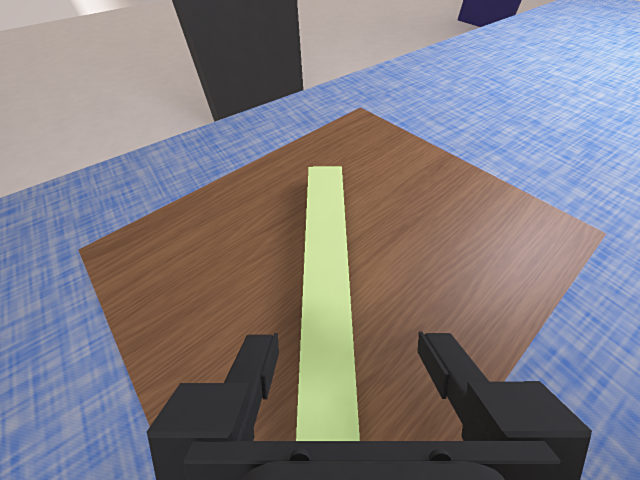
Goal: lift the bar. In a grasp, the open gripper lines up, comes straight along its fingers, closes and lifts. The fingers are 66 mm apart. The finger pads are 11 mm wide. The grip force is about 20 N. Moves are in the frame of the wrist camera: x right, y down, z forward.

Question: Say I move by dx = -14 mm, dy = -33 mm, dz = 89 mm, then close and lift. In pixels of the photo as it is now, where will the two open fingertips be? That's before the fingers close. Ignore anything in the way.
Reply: (277, 260) and (360, 259)

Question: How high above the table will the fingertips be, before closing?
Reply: 6 mm

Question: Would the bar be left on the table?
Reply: No.
